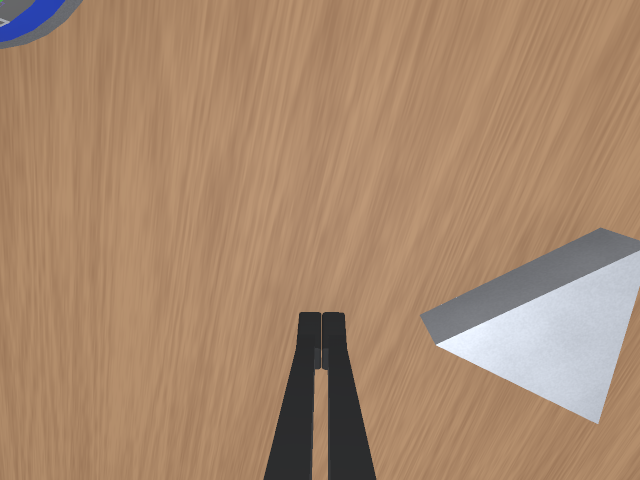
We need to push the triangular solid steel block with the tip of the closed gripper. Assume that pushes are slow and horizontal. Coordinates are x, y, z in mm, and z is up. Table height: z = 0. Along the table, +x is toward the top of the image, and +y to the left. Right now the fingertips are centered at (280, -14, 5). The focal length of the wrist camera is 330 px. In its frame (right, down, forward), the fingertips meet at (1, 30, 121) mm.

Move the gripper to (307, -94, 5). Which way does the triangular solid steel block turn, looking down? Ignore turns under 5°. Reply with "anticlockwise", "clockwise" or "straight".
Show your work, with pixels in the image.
The push goes from (321, 321) to (559, 254).
In the image, it goes mostly right.
The center of mass is at (541, 327). Projected to the push's height, it's at (533, 320).
The push's line passes above the center of mass.
Pushing right, above the center of mass, turns it clockwise.
Answer: clockwise

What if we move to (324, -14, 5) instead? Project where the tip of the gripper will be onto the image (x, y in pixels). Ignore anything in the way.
(322, 204)

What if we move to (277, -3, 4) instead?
(293, 327)

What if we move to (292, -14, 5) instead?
(321, 292)

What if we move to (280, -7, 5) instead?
(302, 321)
